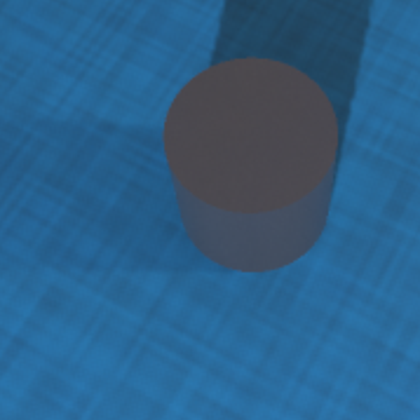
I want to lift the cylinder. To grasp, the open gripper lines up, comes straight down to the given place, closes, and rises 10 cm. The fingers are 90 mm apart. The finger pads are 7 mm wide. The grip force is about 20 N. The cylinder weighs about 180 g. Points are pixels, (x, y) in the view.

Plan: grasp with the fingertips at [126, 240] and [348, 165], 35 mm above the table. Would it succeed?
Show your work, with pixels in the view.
Way in: clear.
The fingers overlap it by 28 mm from their tips.
Width at the pads: 58 mm
Once gripped, the pads press on it about 20° from head-on.
Weight: about 180 g
Center of mass: [252, 169], 13 mm horizontally from the middle of where it's gripped
The pads can hold that.
Answer: Yes.
